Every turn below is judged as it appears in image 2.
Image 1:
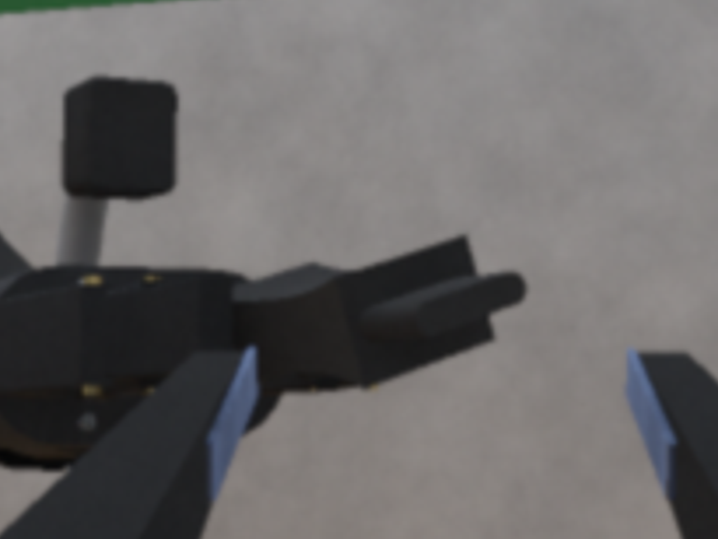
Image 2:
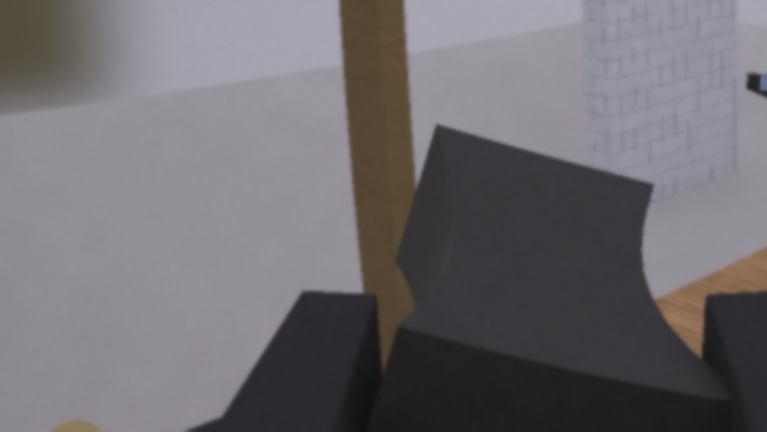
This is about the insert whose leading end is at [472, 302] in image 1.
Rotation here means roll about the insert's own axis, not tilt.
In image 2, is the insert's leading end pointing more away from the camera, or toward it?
away
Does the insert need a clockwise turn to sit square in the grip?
no
